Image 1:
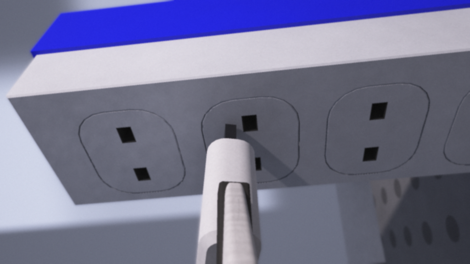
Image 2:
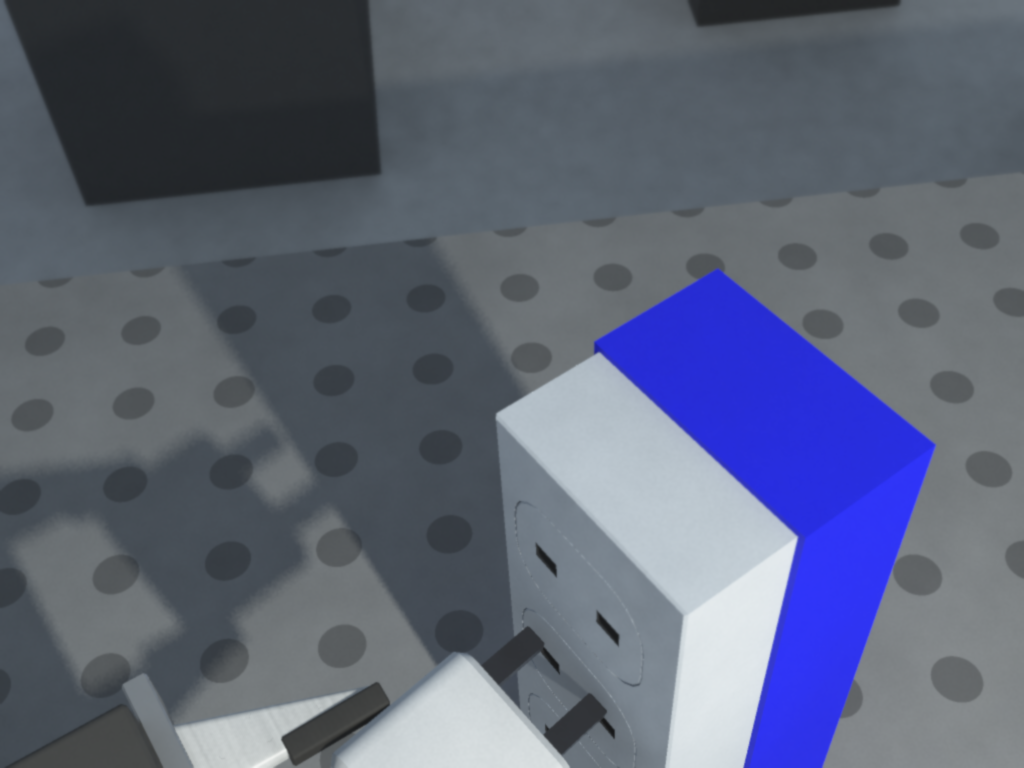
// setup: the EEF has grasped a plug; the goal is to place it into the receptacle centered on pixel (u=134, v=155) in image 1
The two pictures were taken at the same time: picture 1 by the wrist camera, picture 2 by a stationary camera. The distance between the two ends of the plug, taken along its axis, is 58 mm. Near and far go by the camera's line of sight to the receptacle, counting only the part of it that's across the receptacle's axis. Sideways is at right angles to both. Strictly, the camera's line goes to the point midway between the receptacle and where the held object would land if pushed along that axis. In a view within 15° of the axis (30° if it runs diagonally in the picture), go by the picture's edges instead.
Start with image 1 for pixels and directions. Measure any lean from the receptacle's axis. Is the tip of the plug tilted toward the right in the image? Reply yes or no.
yes

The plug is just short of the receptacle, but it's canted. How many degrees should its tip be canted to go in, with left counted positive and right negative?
+1.9°

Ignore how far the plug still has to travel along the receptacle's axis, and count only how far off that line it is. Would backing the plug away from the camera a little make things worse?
No

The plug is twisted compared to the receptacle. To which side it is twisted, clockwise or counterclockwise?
Clockwise

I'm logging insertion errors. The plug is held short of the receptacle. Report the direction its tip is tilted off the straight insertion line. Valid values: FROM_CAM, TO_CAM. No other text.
FROM_CAM

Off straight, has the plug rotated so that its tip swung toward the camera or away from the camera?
Away from the camera

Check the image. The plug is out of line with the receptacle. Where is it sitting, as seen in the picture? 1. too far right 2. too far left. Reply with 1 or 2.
1

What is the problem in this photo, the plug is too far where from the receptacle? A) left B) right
B

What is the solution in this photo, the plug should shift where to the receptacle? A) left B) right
A
